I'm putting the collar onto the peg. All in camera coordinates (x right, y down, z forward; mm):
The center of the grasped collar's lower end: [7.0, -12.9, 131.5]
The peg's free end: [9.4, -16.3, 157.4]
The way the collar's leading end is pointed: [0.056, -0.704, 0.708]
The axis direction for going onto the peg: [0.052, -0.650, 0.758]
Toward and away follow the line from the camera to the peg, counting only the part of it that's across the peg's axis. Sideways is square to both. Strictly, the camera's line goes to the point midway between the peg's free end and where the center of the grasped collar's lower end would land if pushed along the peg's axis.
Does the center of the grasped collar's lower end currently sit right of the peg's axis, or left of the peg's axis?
Left
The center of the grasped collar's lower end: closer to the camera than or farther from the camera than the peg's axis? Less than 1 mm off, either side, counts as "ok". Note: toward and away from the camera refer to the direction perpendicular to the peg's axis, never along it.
Closer
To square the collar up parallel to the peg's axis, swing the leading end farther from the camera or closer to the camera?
Farther
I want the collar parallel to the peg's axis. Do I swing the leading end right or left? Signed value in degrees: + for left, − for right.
0
